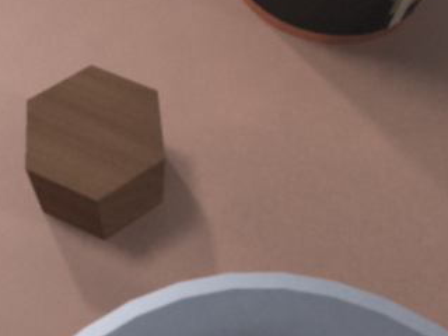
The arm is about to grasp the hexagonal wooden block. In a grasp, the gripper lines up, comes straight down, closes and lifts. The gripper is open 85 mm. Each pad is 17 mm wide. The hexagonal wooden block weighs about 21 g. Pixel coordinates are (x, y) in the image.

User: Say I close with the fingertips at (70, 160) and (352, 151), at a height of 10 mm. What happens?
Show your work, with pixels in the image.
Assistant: Way in: a finger hits the hexagonal wooden block at (59, 156).
Answer: A finger hits the hexagonal wooden block on the way in.
